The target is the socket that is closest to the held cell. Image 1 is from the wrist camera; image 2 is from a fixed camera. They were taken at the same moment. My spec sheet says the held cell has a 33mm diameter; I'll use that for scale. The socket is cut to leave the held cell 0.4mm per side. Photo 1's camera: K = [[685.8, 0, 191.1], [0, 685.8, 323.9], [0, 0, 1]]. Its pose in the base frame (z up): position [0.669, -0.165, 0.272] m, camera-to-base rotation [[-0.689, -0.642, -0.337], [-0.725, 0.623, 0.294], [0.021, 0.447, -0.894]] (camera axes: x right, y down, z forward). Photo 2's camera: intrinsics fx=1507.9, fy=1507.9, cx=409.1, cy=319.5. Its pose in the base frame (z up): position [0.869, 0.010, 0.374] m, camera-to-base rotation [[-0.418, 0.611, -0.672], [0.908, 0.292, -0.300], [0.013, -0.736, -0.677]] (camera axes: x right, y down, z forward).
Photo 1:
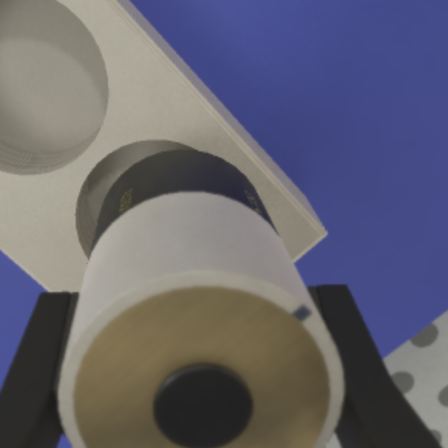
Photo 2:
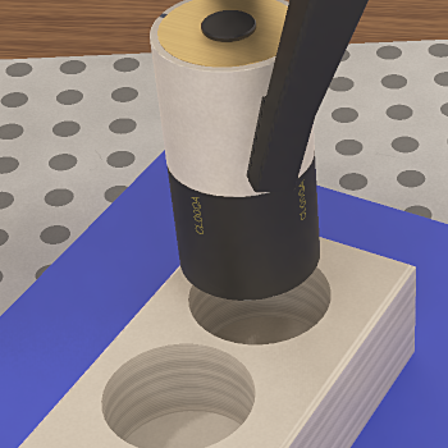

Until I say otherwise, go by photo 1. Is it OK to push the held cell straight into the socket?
No. Move the held cell 5 mm left. Then push it straight in.
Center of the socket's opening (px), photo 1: (157, 222)
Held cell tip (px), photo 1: (182, 234)
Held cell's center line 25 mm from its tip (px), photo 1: (188, 283)
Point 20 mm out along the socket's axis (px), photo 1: (155, 257)
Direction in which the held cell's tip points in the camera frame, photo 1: [-0.05, -0.44, 0.90]
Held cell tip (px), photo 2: (250, 256)
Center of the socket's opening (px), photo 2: (260, 295)
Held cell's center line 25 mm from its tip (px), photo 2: (242, 169)
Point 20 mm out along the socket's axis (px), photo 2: (255, 230)
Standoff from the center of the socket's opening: 8 mm
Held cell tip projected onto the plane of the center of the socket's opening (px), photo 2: (252, 283)
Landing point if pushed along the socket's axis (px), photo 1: (182, 220)
